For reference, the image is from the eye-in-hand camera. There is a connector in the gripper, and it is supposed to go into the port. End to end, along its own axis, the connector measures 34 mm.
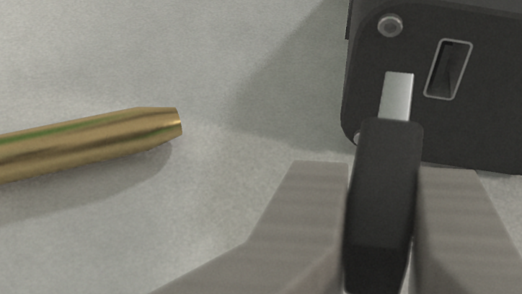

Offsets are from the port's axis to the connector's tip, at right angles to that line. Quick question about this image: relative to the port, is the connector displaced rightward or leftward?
It's displaced leftward.

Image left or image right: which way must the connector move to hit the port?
Image right

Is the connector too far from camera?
No

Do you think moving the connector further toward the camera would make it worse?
Yes

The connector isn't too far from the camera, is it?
No, it isn't.

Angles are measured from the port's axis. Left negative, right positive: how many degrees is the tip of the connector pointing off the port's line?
4.5°

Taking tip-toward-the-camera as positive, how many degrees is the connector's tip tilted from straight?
-2.2 degrees

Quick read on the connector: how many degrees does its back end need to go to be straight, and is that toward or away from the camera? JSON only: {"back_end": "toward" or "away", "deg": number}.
{"back_end": "away", "deg": 2.2}

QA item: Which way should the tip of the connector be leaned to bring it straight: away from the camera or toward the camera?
The tip should be leaned 2.2° toward the camera.

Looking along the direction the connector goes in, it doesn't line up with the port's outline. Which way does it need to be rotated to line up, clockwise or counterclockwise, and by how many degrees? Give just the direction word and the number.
clockwise 7.8

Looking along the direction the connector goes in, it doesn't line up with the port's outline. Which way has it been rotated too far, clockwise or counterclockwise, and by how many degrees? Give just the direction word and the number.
counterclockwise 7.8
